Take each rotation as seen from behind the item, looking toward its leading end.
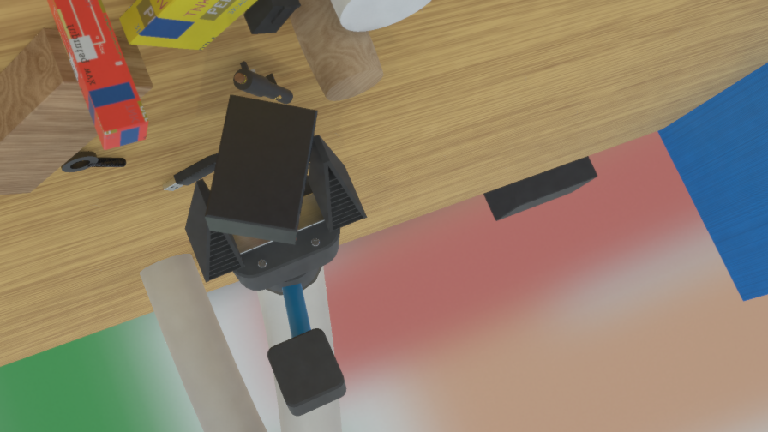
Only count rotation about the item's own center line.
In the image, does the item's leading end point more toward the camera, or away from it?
Toward
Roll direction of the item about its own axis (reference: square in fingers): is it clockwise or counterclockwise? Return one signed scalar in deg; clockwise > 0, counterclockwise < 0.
-32
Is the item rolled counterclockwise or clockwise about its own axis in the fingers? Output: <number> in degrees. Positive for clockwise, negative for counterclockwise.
-32
